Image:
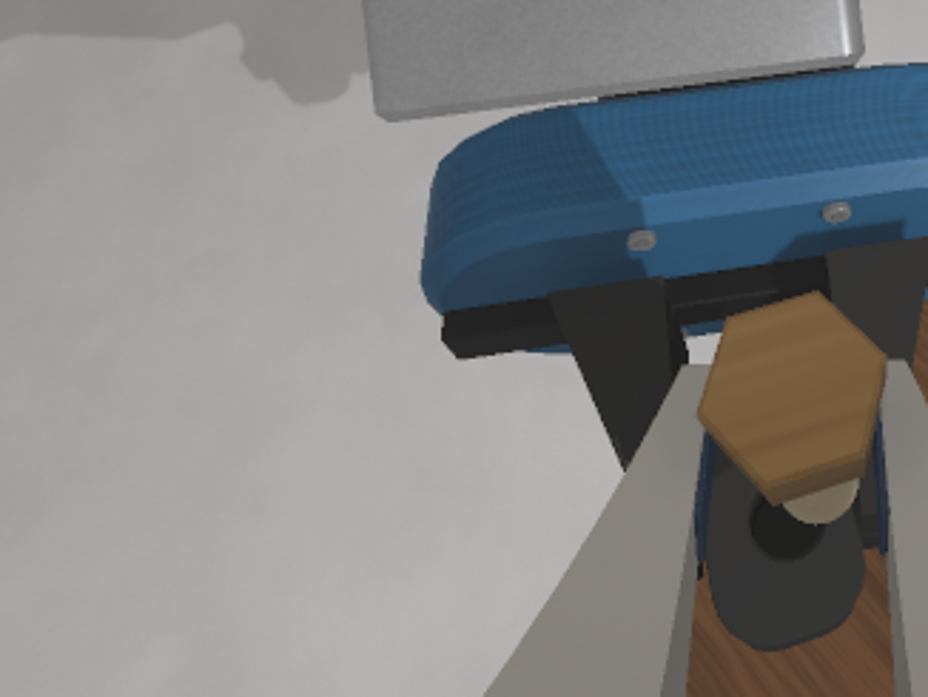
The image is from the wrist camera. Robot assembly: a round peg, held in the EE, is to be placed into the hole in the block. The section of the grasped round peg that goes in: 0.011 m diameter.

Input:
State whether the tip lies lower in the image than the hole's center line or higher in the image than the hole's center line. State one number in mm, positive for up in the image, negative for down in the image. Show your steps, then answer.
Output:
Tip at [817, 478], hole at [786, 514]
Gap along the axis ≈ 21.5 mm
Pushed straight in, it lands at [817, 503]
Its miss has a component of 11.3 px up in the image
Scale that way ≈ 7.35 px/mm
Offset = 11.3 / 7.35 = 1.5 mm
Answer: +1.5
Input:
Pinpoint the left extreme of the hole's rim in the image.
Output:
[748, 514]
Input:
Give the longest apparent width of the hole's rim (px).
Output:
84 px
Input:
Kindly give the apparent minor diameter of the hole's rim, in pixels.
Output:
75 px
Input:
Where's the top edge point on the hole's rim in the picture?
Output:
[787, 474]
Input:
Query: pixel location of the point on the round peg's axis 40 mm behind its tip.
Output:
[798, 405]
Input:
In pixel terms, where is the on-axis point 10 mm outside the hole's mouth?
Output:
[784, 504]
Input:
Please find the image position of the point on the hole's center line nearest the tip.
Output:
[782, 490]
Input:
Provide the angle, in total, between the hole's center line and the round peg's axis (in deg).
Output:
3°
